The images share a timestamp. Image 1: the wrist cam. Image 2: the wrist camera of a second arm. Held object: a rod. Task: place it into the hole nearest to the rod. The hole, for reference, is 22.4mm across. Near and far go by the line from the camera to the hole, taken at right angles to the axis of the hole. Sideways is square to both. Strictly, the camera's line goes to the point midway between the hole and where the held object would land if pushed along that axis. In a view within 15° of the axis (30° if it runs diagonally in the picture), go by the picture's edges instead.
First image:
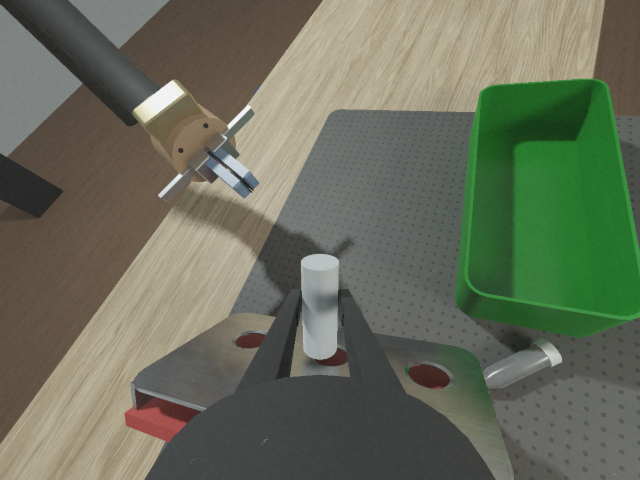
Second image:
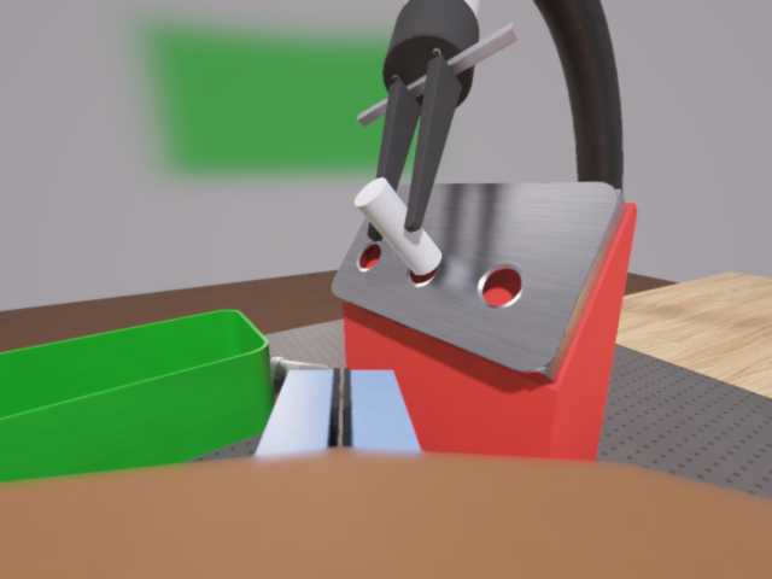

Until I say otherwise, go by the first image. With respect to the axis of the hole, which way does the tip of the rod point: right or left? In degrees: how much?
left, 0.1°
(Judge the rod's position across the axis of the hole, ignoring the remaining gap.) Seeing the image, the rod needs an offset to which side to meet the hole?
The right
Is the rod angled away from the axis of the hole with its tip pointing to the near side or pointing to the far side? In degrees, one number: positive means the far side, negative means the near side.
12.4
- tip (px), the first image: (320, 346)
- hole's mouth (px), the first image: (330, 354)
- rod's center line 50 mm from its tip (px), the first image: (319, 276)
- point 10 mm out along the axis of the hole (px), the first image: (330, 339)
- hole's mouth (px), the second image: (422, 267)
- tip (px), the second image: (426, 261)
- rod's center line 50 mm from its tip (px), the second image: (380, 204)
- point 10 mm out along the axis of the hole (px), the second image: (413, 260)
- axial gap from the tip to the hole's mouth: 0.54 cm
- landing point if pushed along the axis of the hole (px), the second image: (431, 265)
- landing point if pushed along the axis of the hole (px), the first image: (320, 354)
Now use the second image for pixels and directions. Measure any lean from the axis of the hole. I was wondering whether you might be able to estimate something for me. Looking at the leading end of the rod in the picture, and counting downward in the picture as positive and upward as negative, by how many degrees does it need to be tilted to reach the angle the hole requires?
-9.7°
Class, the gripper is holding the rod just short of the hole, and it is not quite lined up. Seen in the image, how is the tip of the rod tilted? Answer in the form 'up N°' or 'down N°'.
down 9.7°
